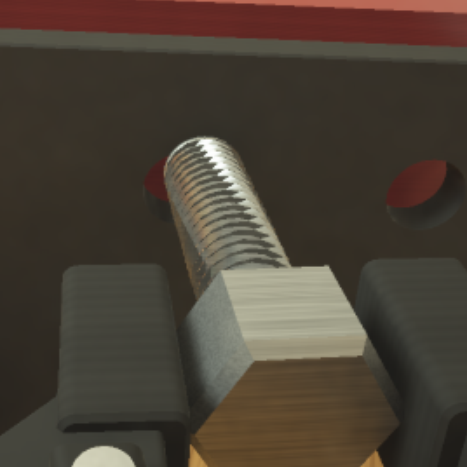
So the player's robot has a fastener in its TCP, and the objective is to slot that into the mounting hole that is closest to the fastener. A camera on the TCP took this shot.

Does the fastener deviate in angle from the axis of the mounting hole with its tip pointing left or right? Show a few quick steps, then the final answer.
Tip at (201, 170)
50 mm back along its center line: (297, 425)
If it were straight, that would be at (282, 428)
The difference has a component of 14.9 px right
At about 11.14 px/mm, that's 14.9 / 11.14 = 1.3 mm
Its back end leans asin(1.3 / 50) = 1° that way, so its tip points left
Final answer: Left
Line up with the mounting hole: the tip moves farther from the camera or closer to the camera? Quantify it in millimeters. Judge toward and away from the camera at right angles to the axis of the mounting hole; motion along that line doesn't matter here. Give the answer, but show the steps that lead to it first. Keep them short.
Tip at (201, 170), mounting hole at (183, 189)
Gap along the axis ≈ 3.7 mm
Pushed straight in, it lands at (198, 159)
Its miss has a component of 25.3 px closer to the camera
Scale that way ≈ 5.62 px/mm
Offset = 25.3 / 5.62 = 4.5 mm
Final answer: Farther, 4.5 mm
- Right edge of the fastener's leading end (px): (238, 159)
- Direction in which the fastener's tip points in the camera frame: [-0.08, -0.42, 0.90]
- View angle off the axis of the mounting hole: 30°
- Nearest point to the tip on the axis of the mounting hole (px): (186, 201)
